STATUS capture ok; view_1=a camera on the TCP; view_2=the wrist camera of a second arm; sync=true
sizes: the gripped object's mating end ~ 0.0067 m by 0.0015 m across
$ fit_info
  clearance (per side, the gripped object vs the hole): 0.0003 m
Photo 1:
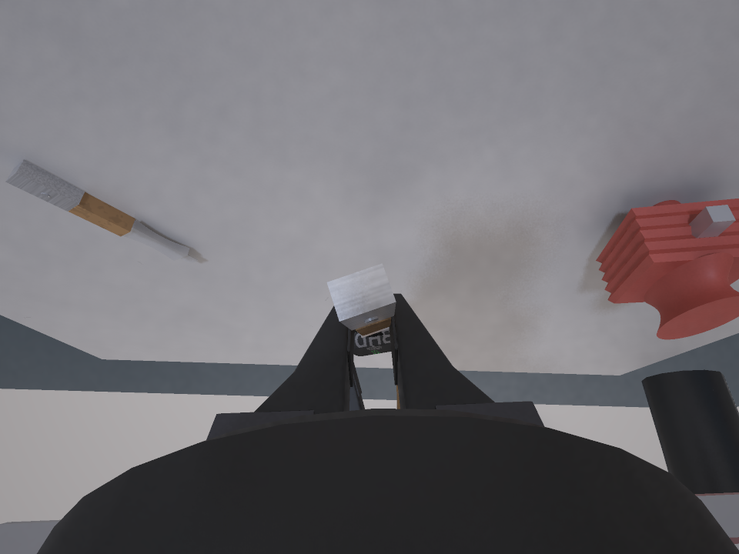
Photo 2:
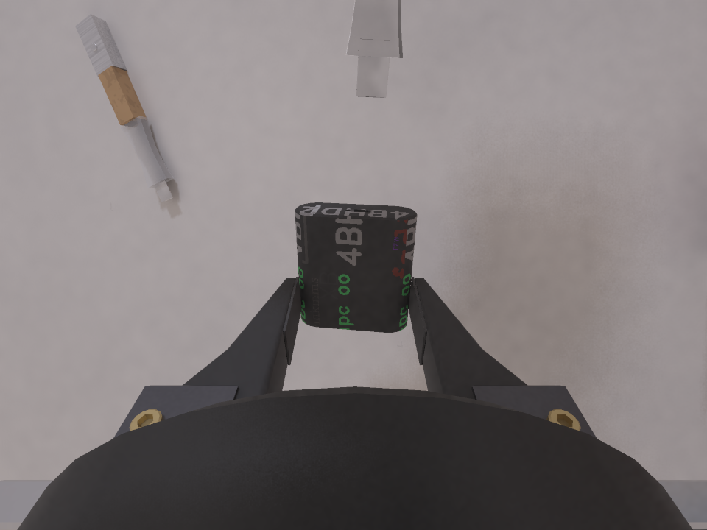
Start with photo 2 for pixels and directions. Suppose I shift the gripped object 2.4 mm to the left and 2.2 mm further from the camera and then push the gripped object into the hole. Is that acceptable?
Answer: Not yet. Swing the gripped object's back end 2° to the left and 5° further from the camera, pivoting on its tip. Roll it 10° clockwise, as seen from its back end. Then make that move, and guide it straight in.
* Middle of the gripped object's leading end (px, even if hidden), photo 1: [376, 328]
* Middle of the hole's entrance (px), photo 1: [375, 334]
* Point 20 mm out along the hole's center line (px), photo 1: [370, 326]
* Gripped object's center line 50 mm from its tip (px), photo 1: [369, 312]
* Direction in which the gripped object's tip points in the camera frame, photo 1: [0.05, 0.21, 0.98]
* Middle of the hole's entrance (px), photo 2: [358, 210]
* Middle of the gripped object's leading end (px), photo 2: [371, 96]
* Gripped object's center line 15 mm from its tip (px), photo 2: [376, 14]
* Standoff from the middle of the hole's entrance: 26.7 mm
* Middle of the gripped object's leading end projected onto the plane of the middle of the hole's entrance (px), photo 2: [367, 213]
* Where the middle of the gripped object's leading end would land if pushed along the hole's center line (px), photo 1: [381, 337]
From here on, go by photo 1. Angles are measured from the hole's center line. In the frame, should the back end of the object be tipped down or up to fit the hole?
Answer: up
